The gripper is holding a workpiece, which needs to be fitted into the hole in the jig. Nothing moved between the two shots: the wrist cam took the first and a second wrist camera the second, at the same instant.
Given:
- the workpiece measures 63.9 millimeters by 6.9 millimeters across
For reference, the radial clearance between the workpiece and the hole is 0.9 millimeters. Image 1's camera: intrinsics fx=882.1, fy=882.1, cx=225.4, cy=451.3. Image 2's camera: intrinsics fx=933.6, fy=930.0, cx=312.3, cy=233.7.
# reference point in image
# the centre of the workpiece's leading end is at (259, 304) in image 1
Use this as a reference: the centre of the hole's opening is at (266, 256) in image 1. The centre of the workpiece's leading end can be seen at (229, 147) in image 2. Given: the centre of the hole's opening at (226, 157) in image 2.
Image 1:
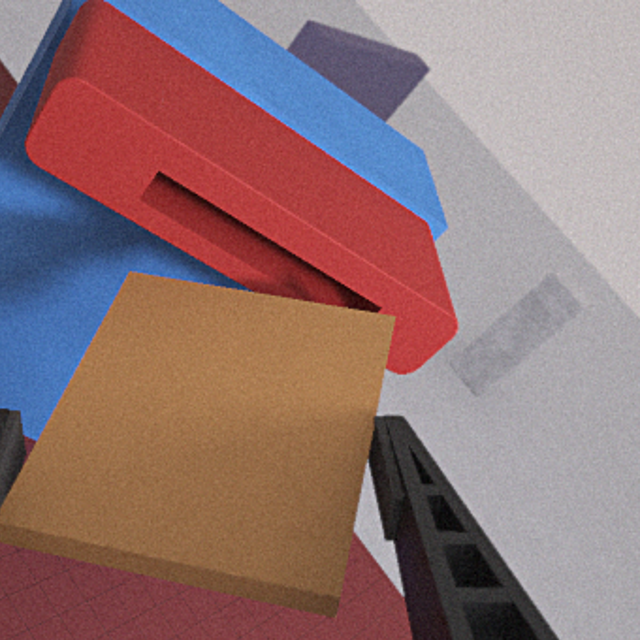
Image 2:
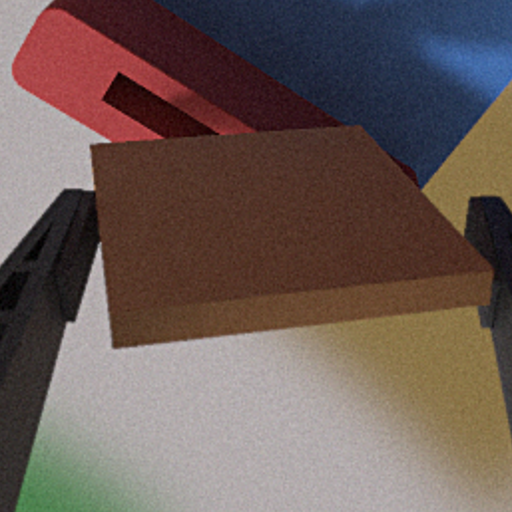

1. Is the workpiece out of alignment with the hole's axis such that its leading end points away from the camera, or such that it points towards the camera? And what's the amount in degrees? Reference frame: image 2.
Away, 5.3 deg
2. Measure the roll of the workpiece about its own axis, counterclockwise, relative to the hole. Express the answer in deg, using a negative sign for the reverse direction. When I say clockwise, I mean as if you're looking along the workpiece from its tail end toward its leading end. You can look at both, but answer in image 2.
33.4
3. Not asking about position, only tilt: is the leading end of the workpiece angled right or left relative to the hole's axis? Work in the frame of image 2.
Left
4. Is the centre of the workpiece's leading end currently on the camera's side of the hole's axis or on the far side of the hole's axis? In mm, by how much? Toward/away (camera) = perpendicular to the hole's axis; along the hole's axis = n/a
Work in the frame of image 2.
Camera's side, 6.9 mm
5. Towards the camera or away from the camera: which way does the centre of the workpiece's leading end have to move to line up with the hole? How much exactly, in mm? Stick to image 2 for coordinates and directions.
Away, 6.9 mm
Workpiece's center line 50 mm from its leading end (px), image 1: (203, 456)
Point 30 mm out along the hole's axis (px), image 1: (270, 334)
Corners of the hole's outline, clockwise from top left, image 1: (158, 170), (381, 308), (359, 330), (138, 199)
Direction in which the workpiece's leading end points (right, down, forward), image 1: [0.25, -0.72, 0.65]
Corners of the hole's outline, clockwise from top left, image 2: (118, 71), (344, 211), (324, 236), (100, 99)
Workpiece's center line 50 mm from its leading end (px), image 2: (274, 236)
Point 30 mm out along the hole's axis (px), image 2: (215, 210)
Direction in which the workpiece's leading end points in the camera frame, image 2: [-0.25, -0.42, 0.87]
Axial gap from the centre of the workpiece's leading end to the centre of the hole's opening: 10.0 mm
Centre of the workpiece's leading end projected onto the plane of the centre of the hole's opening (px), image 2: (232, 132)
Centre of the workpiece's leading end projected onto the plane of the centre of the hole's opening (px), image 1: (258, 280)
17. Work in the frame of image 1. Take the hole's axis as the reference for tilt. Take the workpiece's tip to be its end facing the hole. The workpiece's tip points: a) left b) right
b
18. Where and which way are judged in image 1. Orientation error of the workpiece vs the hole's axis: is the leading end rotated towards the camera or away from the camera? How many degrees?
Towards, 1.2 deg
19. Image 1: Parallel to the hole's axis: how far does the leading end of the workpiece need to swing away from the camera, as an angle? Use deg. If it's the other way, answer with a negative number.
1.2
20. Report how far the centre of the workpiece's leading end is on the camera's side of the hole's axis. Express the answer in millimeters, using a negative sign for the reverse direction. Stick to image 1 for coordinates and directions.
-6.6
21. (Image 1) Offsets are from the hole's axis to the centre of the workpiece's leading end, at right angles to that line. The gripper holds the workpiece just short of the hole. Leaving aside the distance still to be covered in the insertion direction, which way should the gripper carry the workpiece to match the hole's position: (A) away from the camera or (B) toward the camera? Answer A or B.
B
